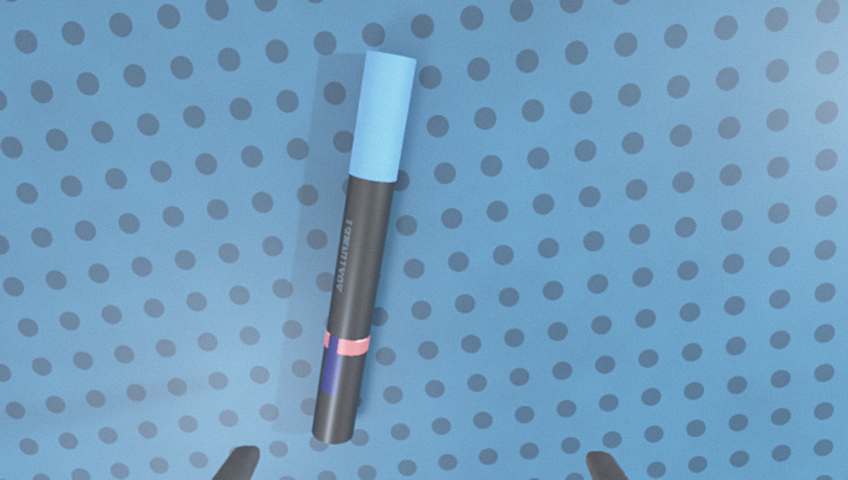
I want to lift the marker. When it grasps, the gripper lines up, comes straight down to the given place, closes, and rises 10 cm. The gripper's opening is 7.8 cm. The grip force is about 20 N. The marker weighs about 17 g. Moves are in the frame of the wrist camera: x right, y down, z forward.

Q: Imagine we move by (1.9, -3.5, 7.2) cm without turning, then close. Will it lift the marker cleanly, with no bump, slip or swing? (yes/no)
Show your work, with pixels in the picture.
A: Open fingertips: (368, 285) and (584, 288)
Their height above the table: 0.6 cm
Way in: a finger hits the marker at (352, 297).
Answer: no

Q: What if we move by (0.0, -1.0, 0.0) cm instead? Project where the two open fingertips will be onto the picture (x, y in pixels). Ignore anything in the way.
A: (260, 411) and (585, 416)
